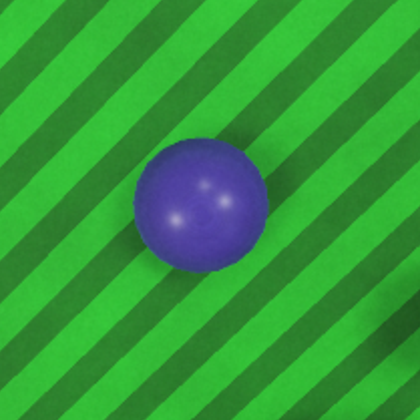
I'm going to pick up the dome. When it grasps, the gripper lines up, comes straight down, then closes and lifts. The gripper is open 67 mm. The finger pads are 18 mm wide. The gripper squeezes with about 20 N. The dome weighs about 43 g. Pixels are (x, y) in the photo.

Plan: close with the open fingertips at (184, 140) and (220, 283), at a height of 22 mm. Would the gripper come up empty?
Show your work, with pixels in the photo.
Way in: clear.
The fingers overlap it by 10 mm from their tips.
They meet a corner or a slope.
That's too steep for friction to hold.
Answer: Yes
